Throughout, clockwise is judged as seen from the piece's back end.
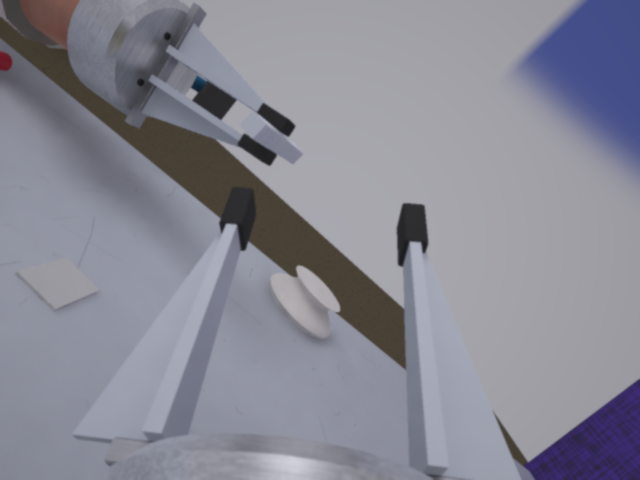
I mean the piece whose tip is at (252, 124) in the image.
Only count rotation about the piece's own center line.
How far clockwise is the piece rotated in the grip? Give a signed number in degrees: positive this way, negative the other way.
-12
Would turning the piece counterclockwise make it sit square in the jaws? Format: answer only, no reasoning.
No
